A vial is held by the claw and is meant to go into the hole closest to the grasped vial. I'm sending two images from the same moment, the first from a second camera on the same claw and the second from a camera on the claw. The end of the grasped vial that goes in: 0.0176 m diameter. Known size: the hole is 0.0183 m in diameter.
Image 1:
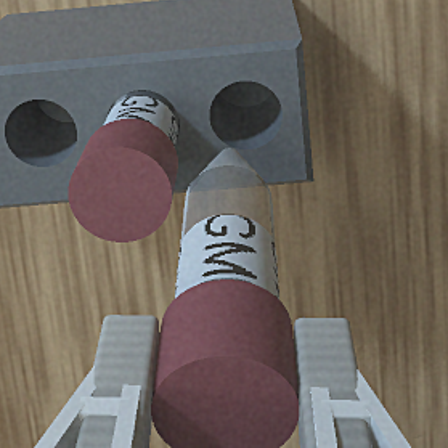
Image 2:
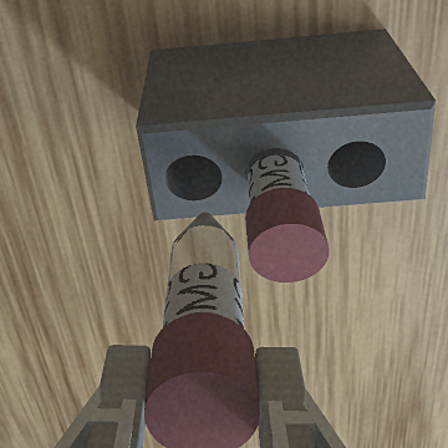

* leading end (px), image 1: (229, 156)
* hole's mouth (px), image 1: (245, 115)
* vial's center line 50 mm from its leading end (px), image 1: (226, 341)
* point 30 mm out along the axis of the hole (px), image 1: (246, 173)
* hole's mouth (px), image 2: (193, 178)
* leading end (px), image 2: (205, 218)
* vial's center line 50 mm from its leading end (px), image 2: (202, 361)
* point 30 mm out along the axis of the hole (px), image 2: (191, 248)
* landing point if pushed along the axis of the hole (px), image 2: (205, 175)
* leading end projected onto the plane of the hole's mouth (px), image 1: (230, 120)

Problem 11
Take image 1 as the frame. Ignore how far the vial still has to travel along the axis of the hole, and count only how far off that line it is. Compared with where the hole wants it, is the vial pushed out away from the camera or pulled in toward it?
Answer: Pushed out

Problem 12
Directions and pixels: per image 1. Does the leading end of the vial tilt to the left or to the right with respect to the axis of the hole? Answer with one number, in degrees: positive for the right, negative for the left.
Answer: -1

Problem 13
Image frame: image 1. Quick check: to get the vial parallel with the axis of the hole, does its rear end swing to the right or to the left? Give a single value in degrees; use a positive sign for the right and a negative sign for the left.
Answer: -1

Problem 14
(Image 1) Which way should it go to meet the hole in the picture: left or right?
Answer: Right

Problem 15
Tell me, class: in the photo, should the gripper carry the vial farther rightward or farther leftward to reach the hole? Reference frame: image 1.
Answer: It should carry it farther rightward.

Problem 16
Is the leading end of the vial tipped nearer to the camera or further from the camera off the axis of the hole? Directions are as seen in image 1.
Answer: nearer

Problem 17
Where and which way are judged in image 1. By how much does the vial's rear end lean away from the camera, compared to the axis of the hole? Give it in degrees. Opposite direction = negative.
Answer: +8
